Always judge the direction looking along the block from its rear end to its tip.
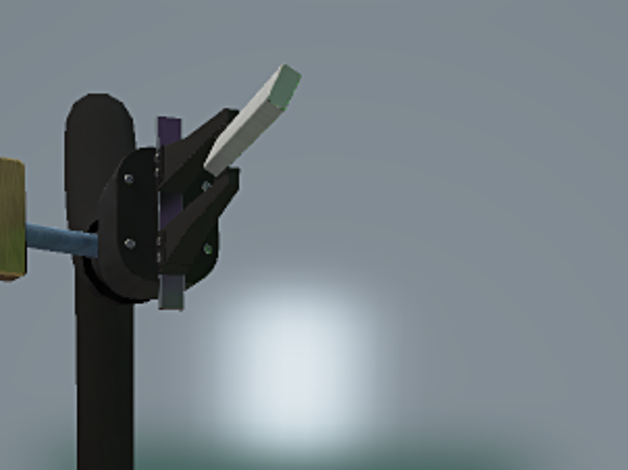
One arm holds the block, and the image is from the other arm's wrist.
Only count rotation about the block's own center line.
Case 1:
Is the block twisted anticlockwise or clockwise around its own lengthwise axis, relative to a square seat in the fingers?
Anticlockwise
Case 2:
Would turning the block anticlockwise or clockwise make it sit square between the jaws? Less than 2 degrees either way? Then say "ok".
Clockwise
